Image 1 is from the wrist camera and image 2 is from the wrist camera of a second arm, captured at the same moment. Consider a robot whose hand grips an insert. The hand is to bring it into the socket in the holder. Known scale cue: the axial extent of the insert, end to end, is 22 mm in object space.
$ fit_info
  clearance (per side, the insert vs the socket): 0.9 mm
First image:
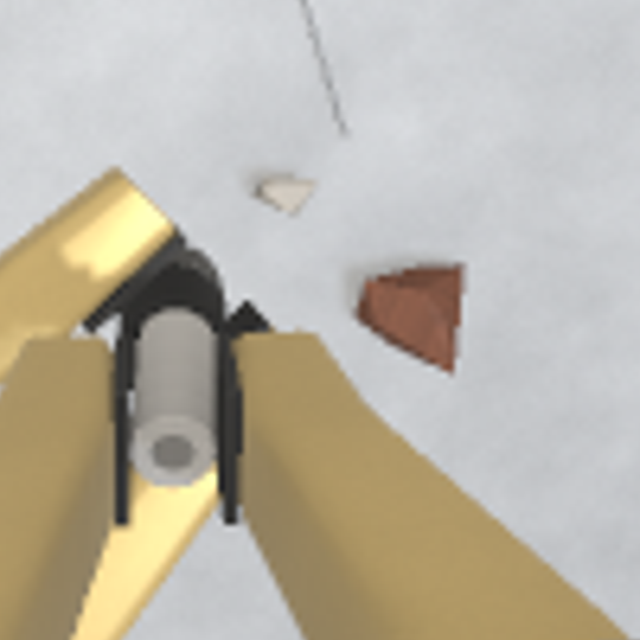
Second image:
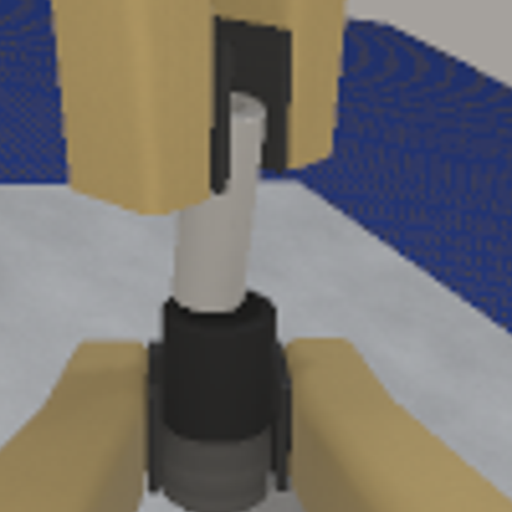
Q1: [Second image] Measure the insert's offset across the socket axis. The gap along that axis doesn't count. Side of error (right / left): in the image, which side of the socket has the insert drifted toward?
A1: Left
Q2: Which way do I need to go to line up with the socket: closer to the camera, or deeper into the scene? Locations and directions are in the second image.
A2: Closer to the camera.
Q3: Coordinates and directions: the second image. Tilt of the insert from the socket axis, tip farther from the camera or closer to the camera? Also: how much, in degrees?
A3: 7 deg farther
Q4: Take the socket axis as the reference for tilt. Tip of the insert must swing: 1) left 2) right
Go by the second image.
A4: 2
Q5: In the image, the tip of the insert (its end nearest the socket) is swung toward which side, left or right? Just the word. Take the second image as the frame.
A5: left
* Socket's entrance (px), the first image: (176, 354)
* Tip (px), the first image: (176, 343)
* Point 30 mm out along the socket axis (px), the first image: (184, 467)
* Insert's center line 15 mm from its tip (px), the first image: (174, 415)
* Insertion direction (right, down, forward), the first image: [0.05, -0.17, 0.98]
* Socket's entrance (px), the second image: (218, 306)
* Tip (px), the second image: (207, 293)
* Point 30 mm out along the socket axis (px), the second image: (220, 31)
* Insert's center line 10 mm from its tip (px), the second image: (216, 212)
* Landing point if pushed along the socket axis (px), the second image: (207, 302)
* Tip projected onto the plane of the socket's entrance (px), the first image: (176, 340)
